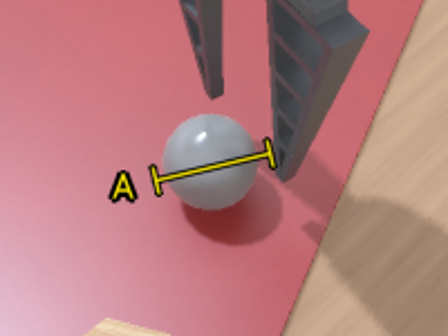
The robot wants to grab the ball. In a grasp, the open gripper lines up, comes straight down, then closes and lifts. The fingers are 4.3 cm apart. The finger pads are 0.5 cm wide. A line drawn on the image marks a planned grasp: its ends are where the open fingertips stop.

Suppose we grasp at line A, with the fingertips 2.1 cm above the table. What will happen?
It's held firmly, and lifts cleanly.
